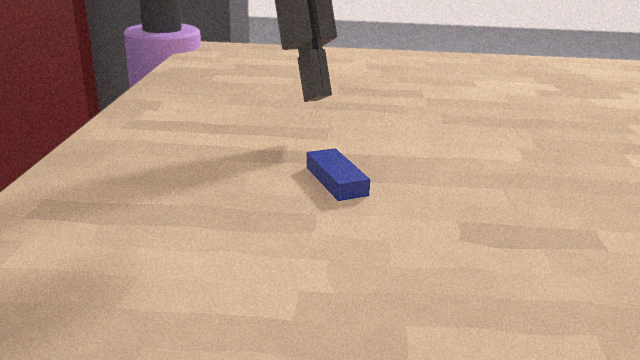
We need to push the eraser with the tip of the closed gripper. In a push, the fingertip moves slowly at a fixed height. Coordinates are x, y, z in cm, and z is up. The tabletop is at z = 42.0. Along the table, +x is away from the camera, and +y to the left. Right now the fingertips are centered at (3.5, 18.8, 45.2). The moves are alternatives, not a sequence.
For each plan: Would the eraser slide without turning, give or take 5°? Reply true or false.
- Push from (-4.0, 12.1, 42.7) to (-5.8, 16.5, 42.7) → false
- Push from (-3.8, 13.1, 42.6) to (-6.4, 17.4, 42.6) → false
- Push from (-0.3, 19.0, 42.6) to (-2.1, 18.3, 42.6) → true
